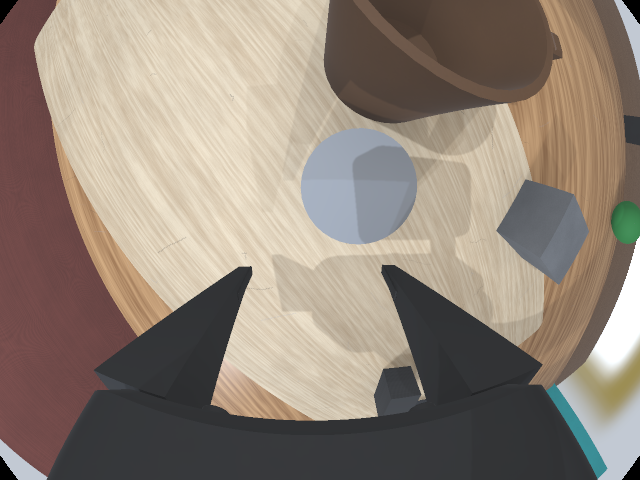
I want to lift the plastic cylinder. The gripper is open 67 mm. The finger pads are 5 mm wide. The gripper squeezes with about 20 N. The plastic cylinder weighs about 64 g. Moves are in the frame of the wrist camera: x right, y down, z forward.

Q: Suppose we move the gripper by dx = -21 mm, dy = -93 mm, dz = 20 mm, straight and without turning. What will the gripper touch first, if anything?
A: The plastic cylinder

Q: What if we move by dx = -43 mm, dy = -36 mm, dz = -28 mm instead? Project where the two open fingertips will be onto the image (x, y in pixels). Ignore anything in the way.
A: [154, 196] and [293, 187]
